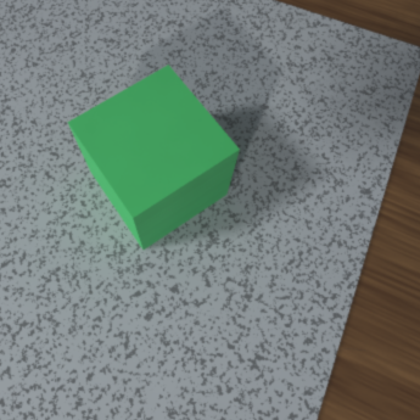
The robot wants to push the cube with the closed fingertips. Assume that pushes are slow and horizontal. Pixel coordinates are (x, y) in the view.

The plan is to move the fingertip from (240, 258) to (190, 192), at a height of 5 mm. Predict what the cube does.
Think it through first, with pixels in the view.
In the view, it goes mostly up.
The center of mass is at (155, 162). Projected to the push's height, it's at (157, 179).
The push's line passes right of the center of mass.
Pushing up, right of the center of mass, turns it counterclockwise.
Answer: It slides, and turns counterclockwise by about 15° (seen from above).
